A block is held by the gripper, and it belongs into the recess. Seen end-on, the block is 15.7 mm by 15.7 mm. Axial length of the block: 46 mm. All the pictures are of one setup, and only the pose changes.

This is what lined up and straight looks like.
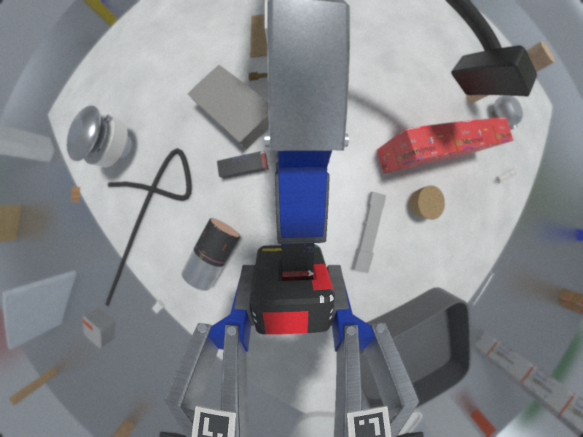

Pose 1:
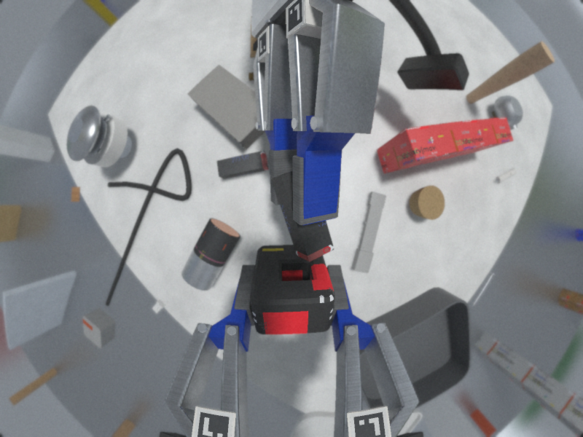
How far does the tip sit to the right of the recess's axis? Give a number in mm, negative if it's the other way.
10
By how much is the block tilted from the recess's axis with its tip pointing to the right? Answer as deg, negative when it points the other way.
18
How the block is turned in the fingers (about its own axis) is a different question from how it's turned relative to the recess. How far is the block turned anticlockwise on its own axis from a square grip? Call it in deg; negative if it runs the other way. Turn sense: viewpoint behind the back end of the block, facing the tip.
2
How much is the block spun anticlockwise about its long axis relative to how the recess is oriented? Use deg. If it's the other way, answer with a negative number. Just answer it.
23
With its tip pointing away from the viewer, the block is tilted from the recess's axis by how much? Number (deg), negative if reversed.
-11
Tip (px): (315, 253)
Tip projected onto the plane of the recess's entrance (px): (314, 264)
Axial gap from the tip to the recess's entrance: 7 mm

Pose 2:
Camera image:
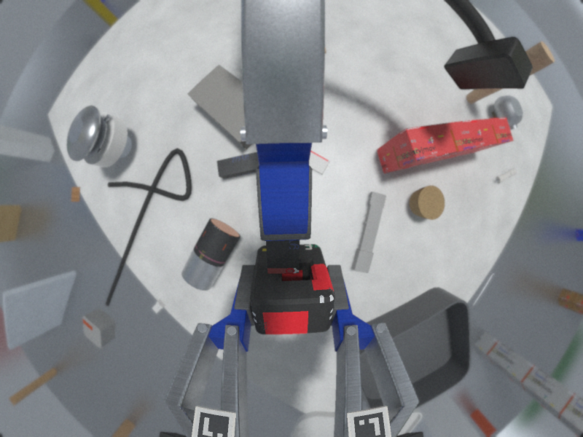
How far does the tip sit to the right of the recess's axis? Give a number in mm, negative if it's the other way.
-7
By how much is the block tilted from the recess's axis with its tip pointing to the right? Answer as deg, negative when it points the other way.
-1
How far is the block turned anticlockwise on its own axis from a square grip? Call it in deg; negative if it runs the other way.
0
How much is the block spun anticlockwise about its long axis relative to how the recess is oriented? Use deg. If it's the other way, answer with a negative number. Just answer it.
0
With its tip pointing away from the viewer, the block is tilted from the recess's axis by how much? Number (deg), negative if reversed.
1
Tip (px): (283, 264)
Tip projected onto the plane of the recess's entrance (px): (283, 269)
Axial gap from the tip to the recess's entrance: 3 mm

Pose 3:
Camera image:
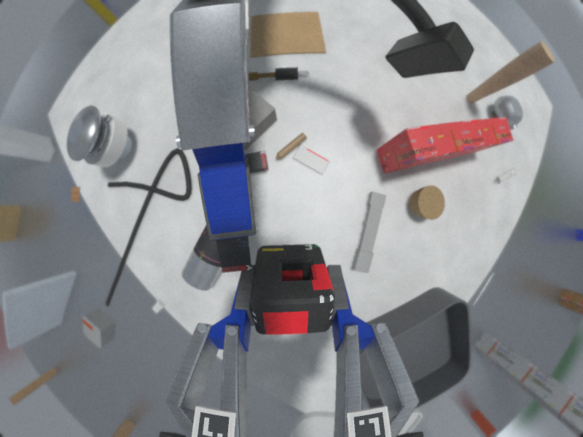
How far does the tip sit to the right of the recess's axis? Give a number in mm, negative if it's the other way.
-33
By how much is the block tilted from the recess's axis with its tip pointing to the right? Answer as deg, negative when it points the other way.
0
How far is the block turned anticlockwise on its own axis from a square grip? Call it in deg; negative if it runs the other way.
0
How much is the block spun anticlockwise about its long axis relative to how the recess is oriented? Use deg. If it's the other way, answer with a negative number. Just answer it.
10
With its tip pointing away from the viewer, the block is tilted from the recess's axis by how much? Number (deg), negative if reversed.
0
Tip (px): (237, 263)
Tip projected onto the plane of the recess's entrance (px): (237, 267)
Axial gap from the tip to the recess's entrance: 3 mm

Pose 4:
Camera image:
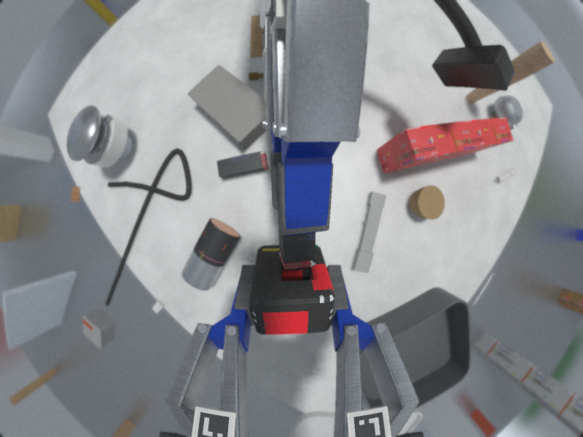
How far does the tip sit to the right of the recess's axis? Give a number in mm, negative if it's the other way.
0
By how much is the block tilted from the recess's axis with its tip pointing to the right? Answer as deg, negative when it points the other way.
1
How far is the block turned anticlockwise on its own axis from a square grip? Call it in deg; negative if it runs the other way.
0
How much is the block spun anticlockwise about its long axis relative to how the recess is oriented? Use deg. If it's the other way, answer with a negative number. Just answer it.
9
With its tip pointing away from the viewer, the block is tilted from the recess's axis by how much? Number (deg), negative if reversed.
-6
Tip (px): (296, 261)
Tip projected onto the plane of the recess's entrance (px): (296, 269)
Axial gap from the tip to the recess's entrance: 5 mm

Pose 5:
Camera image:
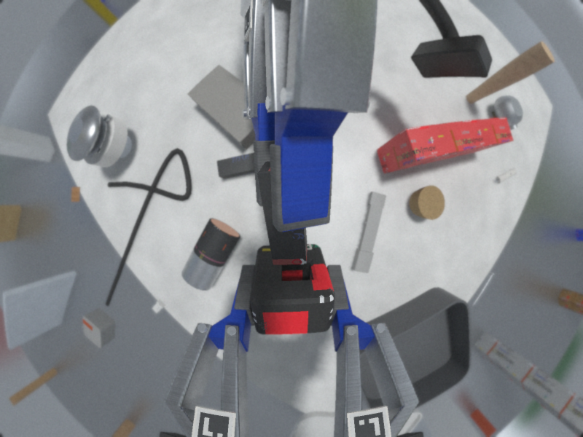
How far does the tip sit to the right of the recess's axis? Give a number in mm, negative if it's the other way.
-3
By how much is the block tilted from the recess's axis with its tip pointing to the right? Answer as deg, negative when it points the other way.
5
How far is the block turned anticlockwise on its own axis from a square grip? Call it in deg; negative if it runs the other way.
-26
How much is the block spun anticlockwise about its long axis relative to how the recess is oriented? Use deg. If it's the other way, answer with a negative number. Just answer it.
-7
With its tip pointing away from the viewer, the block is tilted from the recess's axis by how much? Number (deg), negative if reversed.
6
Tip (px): (291, 254)
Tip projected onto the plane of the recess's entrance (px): (291, 274)
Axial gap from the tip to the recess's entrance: 13 mm

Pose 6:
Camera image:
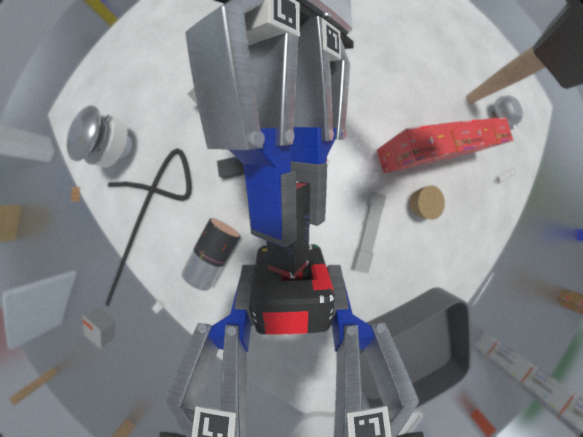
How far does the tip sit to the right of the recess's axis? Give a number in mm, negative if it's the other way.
-4
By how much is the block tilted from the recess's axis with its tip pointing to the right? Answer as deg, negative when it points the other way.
0
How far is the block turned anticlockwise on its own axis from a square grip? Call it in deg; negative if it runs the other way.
6
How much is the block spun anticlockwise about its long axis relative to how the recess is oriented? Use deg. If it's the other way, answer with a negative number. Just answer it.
-34
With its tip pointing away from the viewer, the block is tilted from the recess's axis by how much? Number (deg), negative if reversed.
0
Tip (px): (288, 267)
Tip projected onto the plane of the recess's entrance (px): (288, 269)
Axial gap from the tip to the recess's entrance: 1 mm

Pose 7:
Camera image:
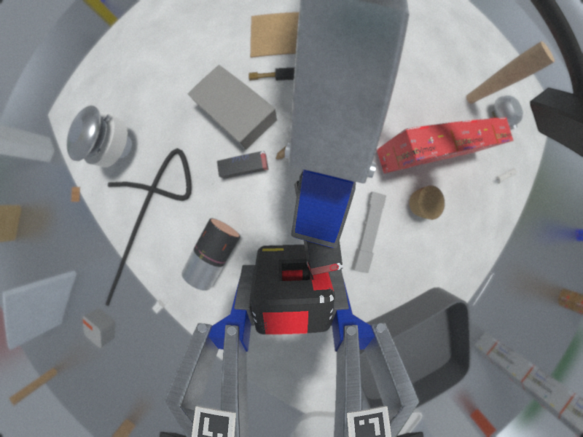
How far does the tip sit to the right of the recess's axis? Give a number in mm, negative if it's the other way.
15
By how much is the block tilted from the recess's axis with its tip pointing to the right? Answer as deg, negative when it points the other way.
11
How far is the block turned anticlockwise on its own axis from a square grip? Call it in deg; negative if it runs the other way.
26
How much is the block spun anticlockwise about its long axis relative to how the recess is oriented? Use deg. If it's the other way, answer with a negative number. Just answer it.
3
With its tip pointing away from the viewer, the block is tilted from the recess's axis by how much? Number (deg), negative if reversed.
-17
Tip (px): (324, 267)
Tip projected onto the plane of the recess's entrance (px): (323, 274)
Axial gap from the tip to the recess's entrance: 4 mm
